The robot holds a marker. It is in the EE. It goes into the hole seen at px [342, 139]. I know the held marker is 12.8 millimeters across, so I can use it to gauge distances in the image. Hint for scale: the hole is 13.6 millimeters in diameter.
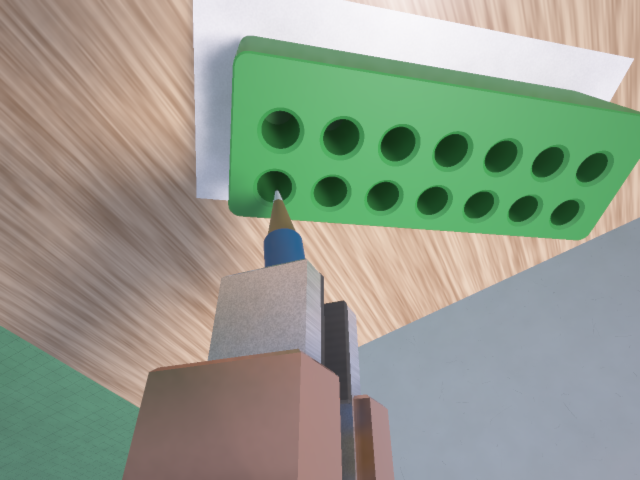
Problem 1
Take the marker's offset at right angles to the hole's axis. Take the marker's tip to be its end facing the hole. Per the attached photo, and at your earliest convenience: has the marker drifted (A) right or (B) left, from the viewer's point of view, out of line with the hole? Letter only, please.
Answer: B
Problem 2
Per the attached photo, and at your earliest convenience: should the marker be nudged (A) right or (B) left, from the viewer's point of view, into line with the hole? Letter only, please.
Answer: A
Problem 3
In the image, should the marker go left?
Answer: No
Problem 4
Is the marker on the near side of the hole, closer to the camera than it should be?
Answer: No
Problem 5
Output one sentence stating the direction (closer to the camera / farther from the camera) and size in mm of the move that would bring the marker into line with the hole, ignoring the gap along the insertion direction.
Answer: Move it 13.0 mm closer to the camera.
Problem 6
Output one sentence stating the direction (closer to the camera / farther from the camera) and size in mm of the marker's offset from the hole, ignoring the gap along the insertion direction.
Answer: The marker is 13.0 mm farther from the camera.
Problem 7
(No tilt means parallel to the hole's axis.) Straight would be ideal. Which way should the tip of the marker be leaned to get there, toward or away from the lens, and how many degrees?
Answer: Away from the lens, 9°
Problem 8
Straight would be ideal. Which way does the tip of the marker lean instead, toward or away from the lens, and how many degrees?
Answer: Toward the lens, 9°
